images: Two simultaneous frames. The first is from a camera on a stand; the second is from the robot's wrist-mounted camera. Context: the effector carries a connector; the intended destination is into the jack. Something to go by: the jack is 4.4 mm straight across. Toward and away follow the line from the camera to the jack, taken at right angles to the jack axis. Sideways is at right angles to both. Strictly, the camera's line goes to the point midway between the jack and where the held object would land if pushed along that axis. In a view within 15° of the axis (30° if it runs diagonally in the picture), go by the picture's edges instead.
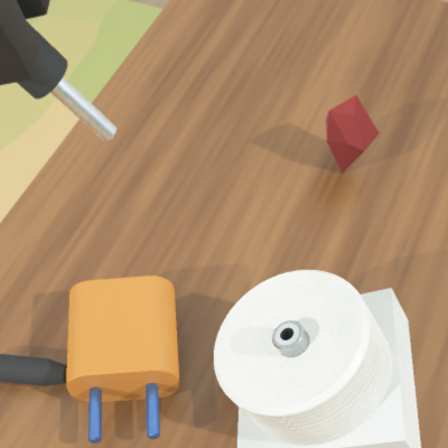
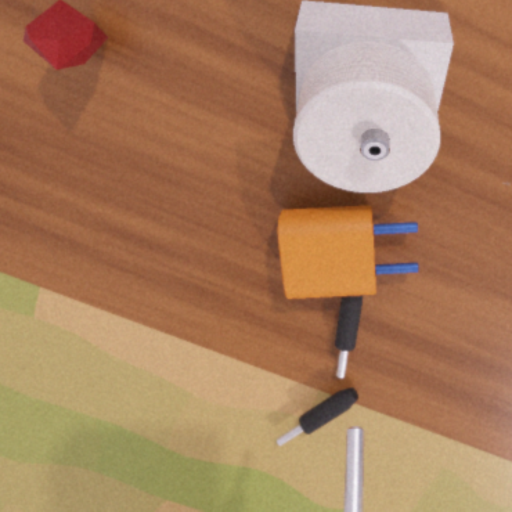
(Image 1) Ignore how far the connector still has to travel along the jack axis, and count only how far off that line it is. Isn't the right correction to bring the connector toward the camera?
Yes

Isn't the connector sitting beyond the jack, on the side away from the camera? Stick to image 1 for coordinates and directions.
Yes

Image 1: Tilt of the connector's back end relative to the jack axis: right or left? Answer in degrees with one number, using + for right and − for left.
-7

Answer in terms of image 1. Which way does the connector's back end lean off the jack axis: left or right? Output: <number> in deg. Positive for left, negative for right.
7

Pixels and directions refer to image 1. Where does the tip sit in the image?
[111, 135]

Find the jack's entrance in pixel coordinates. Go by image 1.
[287, 334]

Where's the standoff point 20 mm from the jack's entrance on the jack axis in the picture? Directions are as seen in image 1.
[259, 299]

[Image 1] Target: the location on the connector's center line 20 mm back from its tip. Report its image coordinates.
[42, 71]

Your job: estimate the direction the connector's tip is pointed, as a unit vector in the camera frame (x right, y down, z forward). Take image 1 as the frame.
[0.62, 0.44, 0.65]

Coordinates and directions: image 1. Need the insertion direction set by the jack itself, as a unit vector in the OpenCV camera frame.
[0.50, 0.49, 0.71]

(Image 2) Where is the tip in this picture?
[355, 427]

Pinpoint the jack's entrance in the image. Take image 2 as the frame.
[374, 150]

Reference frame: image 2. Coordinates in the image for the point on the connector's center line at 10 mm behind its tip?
[354, 479]

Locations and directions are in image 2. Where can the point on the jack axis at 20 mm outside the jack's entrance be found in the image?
[374, 194]

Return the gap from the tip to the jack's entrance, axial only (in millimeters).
85.3 mm

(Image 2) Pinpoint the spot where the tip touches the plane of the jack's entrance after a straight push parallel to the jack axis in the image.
[364, 162]

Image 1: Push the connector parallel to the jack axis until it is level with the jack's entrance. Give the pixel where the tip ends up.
[269, 329]
